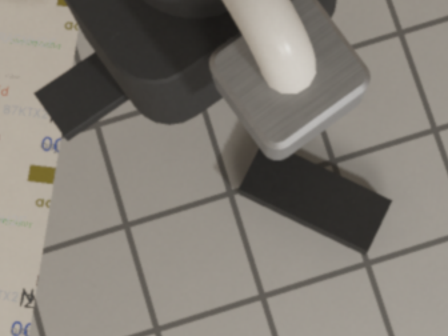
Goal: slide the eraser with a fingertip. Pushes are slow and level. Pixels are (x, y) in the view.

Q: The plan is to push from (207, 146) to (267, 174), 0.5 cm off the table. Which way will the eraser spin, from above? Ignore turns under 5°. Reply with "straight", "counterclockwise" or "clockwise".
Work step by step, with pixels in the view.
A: In the view, it goes mostly right.
The center of mass is at (314, 197).
The push's line passes through the center of mass.
Pushing right, through the center of mass, slides it with almost no turn.
Answer: straight
